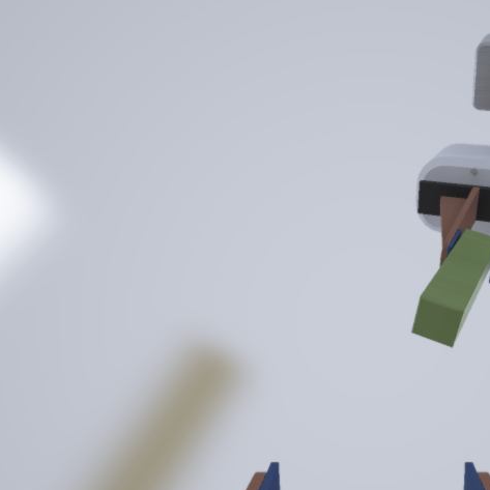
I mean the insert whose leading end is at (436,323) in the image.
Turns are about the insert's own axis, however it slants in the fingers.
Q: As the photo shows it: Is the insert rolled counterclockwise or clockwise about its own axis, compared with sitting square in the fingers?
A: clockwise
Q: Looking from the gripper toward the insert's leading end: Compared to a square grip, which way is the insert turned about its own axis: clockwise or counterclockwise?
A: counterclockwise
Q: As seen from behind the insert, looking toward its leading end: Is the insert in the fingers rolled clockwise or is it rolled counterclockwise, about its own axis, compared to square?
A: counterclockwise
